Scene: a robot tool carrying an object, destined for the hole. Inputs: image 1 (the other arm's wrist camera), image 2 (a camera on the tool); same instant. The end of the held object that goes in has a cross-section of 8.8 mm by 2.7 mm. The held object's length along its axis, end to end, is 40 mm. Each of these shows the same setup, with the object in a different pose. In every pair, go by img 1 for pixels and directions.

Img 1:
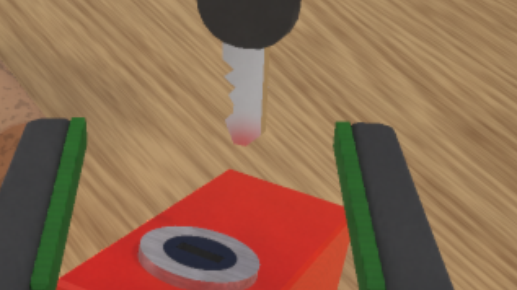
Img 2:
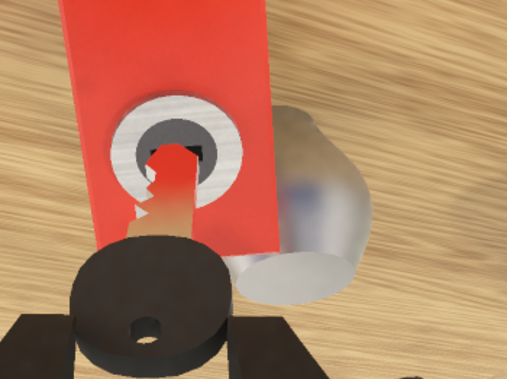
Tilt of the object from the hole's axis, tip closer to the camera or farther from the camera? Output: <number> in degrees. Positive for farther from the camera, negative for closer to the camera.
7

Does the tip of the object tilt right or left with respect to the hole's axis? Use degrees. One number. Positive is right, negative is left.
9

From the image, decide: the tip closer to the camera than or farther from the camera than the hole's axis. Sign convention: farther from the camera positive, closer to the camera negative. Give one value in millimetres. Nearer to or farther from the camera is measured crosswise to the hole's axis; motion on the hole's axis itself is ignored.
11

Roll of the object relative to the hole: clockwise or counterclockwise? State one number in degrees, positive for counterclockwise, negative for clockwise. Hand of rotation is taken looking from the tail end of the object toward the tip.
-1

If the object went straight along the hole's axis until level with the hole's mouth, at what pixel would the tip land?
(222, 233)

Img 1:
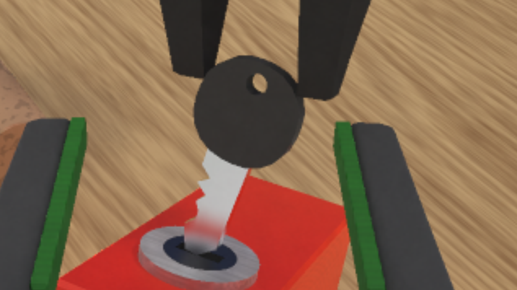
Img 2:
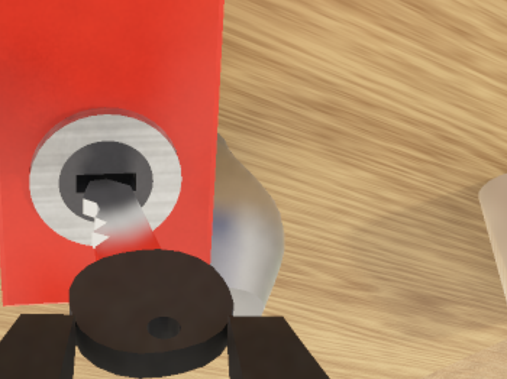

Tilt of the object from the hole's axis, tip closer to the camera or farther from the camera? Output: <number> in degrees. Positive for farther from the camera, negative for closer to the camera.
3

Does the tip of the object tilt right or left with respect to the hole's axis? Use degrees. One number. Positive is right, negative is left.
-9

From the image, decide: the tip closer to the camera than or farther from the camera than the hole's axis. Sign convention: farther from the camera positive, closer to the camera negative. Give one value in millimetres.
0

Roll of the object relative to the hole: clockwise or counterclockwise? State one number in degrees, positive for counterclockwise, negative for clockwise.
1

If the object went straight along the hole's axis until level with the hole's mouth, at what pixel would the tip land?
(193, 251)

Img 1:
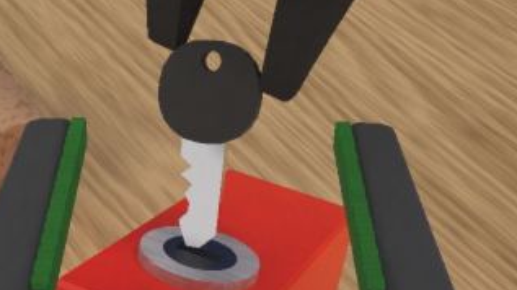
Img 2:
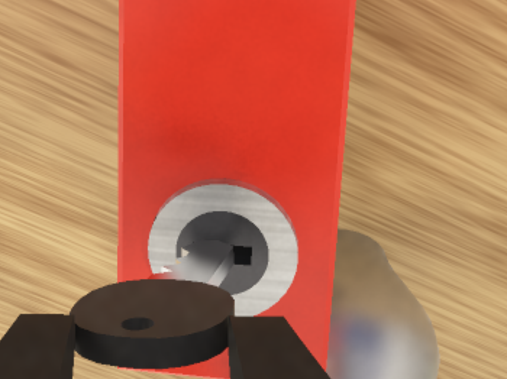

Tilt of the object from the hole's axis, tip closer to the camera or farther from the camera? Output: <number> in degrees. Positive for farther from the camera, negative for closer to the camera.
-11

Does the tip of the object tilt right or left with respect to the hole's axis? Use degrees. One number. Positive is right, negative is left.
6

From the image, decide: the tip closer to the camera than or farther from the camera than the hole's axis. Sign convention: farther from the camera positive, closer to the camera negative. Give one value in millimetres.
2

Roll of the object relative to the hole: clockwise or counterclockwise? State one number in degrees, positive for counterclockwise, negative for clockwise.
6

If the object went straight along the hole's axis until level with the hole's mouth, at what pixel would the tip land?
(194, 247)

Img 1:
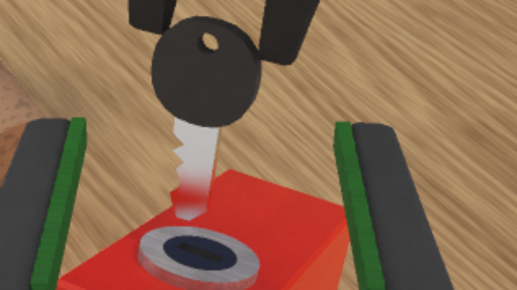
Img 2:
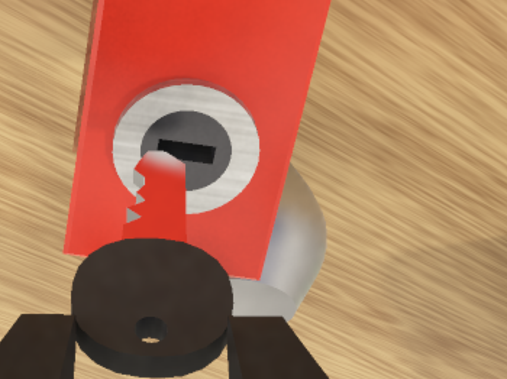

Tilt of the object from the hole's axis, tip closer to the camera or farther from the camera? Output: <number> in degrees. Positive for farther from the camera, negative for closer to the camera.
7

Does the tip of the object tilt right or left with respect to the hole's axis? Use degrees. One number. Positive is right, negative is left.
3

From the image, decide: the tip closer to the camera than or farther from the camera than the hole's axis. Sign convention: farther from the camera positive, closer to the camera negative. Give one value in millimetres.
3

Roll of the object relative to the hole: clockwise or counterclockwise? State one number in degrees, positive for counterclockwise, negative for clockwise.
7

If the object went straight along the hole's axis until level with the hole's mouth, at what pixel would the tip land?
(179, 242)
